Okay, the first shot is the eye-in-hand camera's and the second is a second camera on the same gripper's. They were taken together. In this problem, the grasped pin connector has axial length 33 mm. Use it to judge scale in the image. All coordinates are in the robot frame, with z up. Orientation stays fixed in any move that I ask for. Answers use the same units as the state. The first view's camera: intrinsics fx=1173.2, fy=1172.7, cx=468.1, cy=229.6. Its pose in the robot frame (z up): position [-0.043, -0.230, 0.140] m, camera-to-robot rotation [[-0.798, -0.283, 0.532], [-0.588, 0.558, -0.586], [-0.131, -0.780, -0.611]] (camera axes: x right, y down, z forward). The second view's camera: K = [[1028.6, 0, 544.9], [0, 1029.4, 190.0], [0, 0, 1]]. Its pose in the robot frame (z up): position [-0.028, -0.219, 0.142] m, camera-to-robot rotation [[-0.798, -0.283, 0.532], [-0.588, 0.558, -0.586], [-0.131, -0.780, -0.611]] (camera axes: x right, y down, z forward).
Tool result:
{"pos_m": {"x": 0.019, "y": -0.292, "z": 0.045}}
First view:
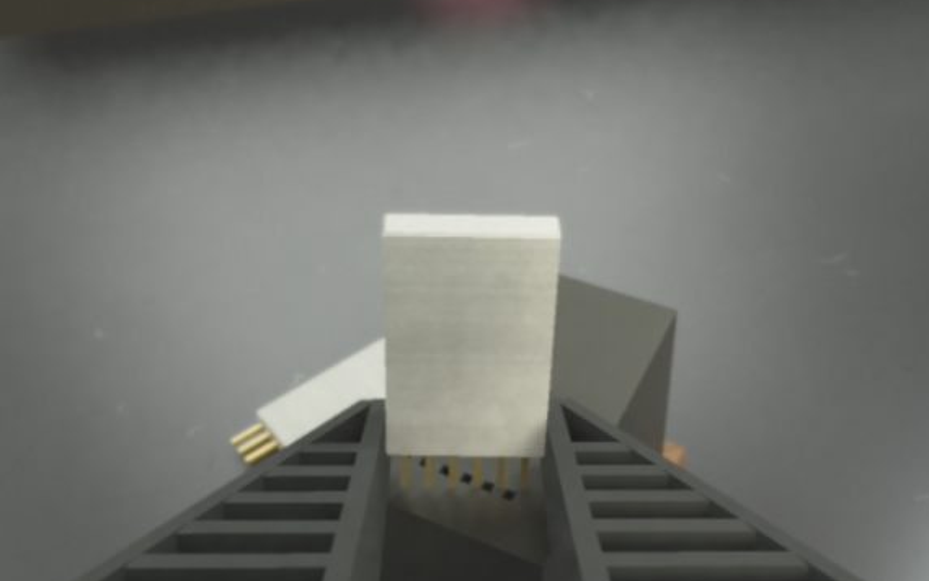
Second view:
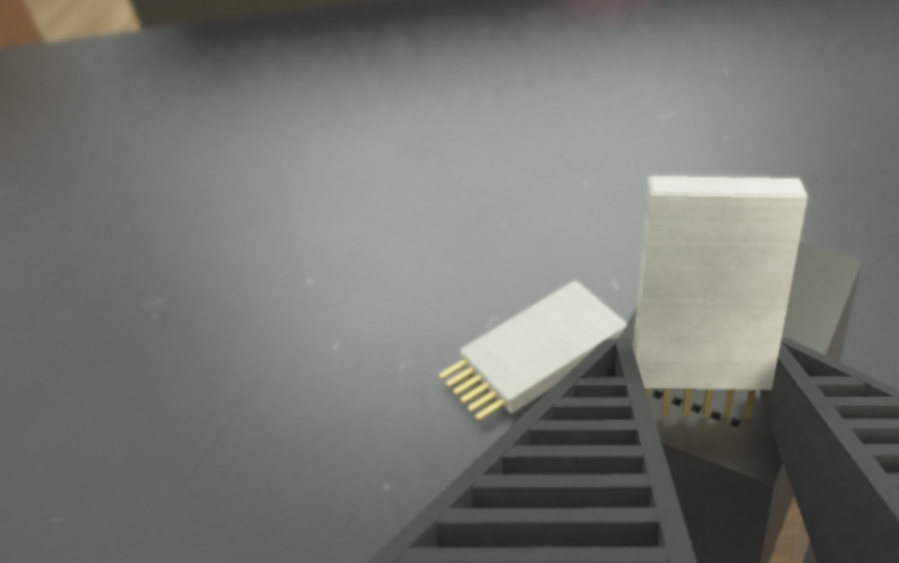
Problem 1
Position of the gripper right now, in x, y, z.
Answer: {"x": 0.019, "y": -0.292, "z": 0.045}
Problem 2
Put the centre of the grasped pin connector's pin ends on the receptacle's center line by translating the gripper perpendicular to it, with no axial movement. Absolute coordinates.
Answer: {"x": 0.021, "y": -0.293, "z": 0.045}
